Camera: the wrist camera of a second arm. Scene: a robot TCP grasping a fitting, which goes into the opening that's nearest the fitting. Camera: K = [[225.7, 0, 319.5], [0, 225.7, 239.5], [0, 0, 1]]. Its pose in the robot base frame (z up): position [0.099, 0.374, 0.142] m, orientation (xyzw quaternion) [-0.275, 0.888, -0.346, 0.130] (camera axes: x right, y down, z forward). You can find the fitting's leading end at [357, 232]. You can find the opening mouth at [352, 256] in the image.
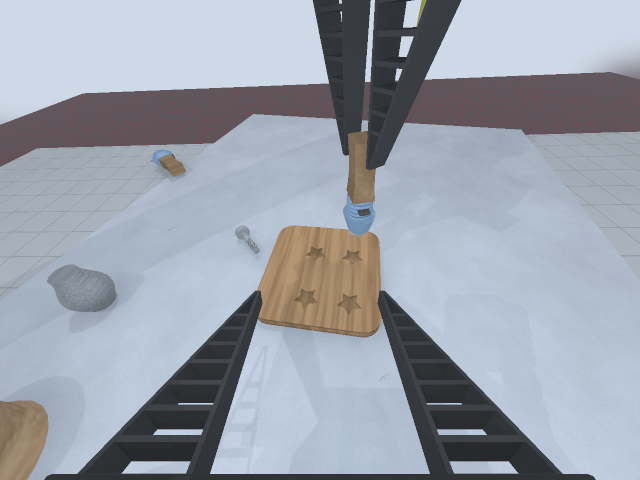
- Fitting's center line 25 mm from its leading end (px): [359, 201]
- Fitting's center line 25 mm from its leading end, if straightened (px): [361, 202]
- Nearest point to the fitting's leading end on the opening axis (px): [354, 233]
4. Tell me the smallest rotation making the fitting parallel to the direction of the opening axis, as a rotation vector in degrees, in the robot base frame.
[-1, -3, 0]
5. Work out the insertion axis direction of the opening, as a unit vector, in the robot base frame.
[0.00, 0.00, -1.00]
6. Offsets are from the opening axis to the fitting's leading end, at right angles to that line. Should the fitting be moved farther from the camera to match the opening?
No
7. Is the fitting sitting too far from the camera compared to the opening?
Yes
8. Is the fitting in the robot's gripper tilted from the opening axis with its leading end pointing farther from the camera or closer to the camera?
Closer
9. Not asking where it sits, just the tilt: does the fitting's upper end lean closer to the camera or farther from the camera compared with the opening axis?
Farther
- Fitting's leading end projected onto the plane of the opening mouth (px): [355, 255]
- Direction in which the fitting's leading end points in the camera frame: [0.07, 0.72, 0.69]
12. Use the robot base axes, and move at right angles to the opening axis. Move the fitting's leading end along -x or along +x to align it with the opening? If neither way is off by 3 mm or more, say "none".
none
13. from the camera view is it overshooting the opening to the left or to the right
to the right
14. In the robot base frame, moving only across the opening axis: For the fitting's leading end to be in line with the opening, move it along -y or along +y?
+y
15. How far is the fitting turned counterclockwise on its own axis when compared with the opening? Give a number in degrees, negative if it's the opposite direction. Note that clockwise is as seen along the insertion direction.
17
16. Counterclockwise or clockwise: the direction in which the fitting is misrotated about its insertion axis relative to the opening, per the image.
counterclockwise
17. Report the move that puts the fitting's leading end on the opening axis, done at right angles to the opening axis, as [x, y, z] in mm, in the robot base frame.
[1.0, 2.2, 0.0]
